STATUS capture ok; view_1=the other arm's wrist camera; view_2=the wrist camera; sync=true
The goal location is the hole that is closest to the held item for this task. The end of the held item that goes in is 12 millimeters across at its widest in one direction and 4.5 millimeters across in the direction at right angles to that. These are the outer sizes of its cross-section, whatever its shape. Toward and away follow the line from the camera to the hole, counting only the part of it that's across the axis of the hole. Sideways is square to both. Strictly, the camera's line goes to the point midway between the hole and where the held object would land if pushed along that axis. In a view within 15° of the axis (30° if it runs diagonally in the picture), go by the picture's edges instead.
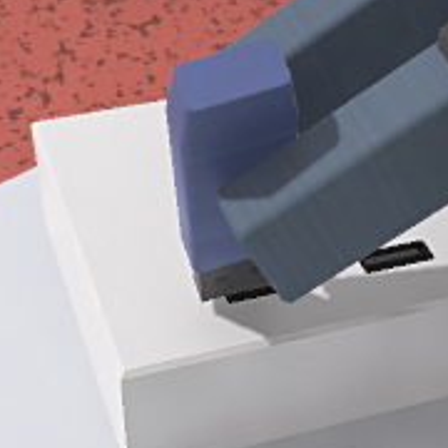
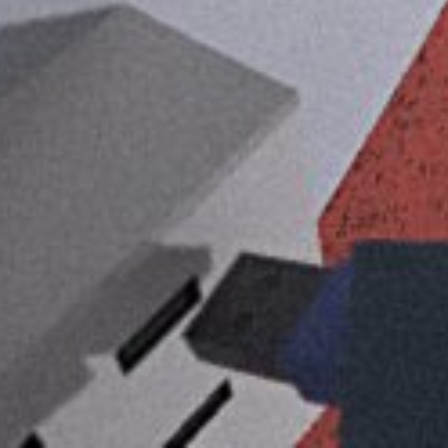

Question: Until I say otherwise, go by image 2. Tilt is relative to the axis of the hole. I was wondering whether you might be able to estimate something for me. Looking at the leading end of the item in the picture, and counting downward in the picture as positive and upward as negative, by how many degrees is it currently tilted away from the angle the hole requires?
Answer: +14.4°
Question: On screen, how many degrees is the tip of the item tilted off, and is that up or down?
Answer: 14.4°, down
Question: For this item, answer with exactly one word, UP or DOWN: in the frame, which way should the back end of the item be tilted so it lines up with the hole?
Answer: DOWN
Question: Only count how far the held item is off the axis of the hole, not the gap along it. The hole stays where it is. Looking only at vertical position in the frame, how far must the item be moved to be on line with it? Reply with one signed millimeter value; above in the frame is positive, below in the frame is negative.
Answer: -5.1 mm
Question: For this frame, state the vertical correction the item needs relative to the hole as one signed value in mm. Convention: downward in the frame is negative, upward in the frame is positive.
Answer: -5.1 mm
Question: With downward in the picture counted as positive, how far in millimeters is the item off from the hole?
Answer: -5.1 mm
